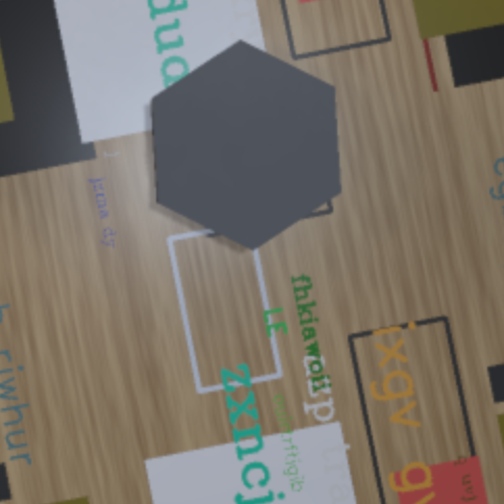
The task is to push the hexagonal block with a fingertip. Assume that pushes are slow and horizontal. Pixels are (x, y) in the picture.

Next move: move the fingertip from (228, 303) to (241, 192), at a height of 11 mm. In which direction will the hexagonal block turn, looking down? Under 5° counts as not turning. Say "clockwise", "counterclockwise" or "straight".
straight
